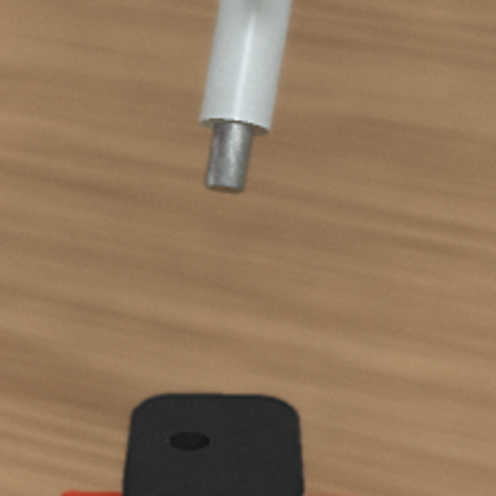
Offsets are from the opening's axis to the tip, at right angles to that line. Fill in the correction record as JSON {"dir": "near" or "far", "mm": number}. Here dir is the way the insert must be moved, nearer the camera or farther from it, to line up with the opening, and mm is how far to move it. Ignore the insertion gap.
{"dir": "far", "mm": 1.9}

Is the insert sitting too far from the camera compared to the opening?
No

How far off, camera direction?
1.9 mm too close to the camera.

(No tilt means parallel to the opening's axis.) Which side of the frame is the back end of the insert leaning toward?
Right

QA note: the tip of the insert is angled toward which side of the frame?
Left

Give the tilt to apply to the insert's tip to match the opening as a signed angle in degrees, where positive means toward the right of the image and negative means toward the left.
+8°

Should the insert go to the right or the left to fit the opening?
It should go to the left.

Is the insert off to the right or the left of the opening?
It's off to the right.

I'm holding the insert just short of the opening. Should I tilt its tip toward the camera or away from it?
Away from the camera.
